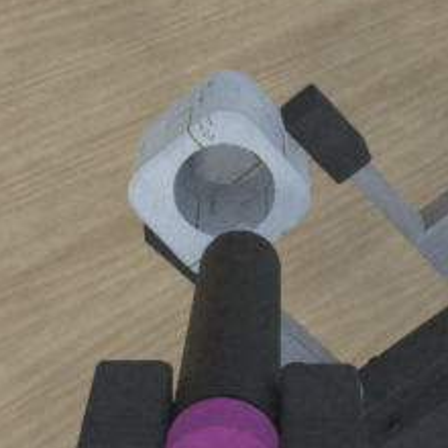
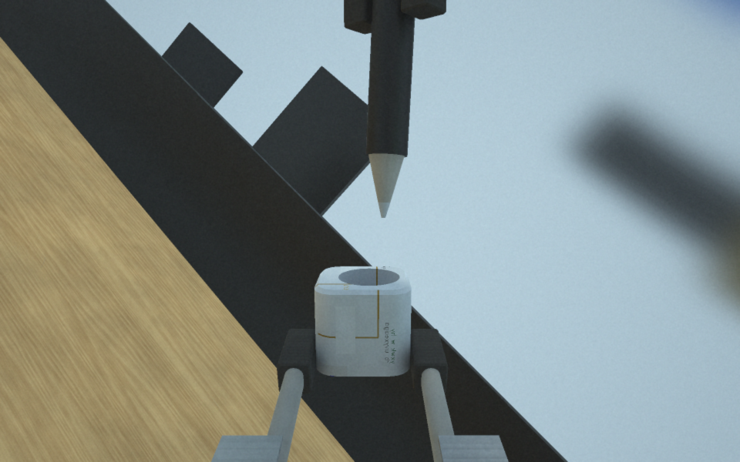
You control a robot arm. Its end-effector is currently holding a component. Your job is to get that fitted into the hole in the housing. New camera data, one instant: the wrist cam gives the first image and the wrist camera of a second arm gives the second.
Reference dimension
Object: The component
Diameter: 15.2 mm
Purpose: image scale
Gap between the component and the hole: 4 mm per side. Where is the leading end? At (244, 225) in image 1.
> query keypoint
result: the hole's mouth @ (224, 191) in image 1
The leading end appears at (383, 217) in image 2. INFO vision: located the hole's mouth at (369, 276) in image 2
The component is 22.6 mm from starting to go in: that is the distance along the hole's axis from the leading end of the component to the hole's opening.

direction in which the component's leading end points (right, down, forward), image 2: [-0.05, 1.00, 0.08]

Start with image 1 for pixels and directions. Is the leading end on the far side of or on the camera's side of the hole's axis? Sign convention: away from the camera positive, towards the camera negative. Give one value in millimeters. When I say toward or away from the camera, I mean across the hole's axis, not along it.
-3

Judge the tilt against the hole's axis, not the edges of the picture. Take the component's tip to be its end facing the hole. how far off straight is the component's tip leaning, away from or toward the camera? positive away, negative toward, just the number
+6°

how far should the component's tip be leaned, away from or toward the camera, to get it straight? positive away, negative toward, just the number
-6°

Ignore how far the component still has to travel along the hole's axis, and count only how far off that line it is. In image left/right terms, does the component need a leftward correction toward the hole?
Yes

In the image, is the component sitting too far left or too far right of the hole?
Right
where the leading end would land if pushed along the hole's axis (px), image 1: (245, 180)
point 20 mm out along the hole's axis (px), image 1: (221, 231)
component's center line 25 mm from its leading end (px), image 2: (386, 148)
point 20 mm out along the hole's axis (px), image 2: (369, 224)

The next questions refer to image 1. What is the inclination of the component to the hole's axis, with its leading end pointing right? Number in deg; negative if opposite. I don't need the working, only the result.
2

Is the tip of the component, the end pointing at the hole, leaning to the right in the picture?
Yes
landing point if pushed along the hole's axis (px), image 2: (383, 277)

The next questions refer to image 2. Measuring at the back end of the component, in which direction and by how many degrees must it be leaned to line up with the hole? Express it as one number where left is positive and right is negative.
+3°

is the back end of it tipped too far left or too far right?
right

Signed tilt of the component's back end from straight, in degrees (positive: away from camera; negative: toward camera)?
+5°

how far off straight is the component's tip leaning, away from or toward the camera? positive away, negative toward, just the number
-5°
